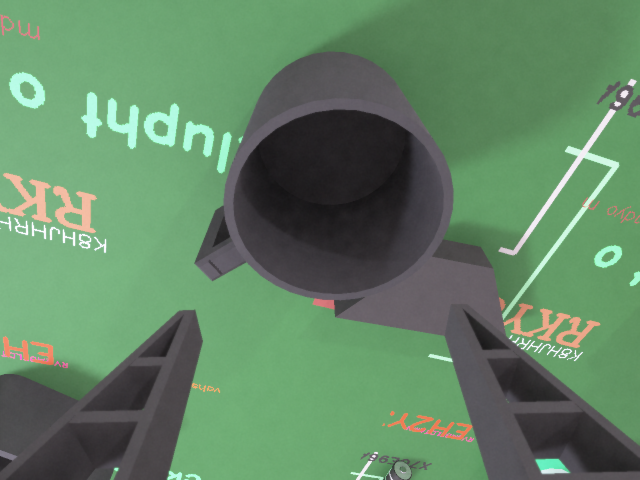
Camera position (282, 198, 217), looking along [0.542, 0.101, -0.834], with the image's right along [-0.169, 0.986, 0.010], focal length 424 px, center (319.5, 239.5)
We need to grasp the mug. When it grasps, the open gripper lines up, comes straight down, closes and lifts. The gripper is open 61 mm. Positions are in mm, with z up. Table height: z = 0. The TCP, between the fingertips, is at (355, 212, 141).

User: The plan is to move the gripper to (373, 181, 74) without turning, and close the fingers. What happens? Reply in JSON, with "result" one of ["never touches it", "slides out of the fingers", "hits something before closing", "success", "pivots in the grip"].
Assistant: {"result": "success"}

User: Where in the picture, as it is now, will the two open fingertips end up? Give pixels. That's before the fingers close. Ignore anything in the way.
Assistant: (158, 226) and (313, 222)

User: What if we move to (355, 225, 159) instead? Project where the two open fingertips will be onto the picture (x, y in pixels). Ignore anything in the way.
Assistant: (245, 391) and (529, 385)

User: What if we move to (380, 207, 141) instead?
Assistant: (180, 388) and (401, 383)
